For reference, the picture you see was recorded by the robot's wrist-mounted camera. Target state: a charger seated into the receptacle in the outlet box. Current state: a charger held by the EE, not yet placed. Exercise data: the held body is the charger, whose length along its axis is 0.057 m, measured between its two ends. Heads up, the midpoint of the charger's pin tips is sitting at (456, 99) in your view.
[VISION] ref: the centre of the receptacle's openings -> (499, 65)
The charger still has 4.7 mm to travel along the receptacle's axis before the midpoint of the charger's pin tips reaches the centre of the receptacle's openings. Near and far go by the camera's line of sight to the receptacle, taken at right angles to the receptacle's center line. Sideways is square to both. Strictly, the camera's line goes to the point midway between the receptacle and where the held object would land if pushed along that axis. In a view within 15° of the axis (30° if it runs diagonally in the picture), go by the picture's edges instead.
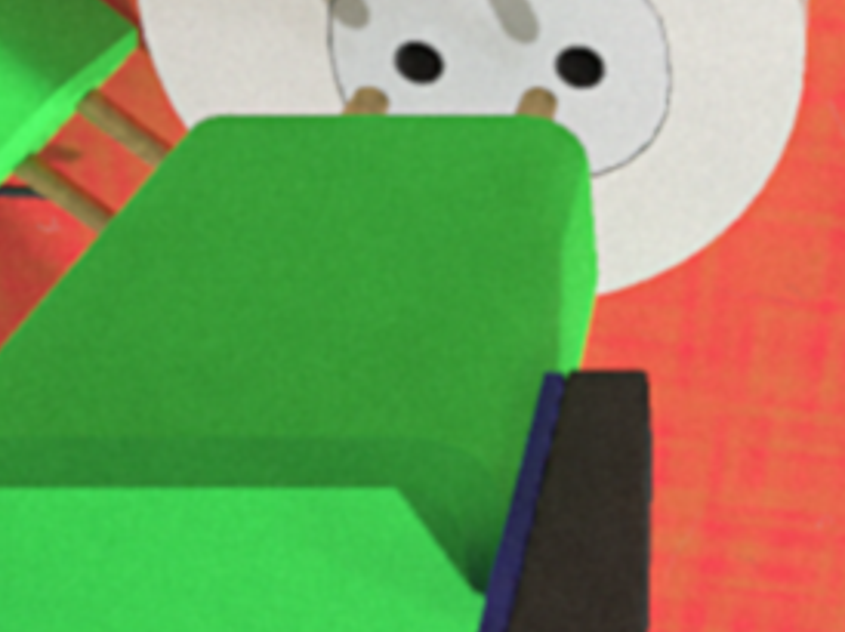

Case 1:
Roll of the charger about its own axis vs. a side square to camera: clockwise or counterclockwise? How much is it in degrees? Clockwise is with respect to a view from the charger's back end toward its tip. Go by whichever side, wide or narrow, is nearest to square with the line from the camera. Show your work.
Across its tip, its midline runs from (354, 99) to (558, 100)
Square to the camera, that would run from (358, 57) to (550, 140)
So it's rolled about 28° counterclockwise
So: 28 degrees counterclockwise
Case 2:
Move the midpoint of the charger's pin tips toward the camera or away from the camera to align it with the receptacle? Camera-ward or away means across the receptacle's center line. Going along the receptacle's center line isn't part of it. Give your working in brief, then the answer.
Tip at (456, 99), receptacle at (499, 65)
Gap along the axis ≈ 4.7 mm
Pushed straight in, it lands at (469, 78)
Its miss has a component of 25.3 px away from the camera
Scale that way ≈ 7.16 px/mm
Offset = 25.3 / 7.16 = 3.5 mm
So: toward
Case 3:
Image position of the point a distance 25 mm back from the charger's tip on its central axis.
(381, 251)
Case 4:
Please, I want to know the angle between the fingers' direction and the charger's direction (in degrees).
0
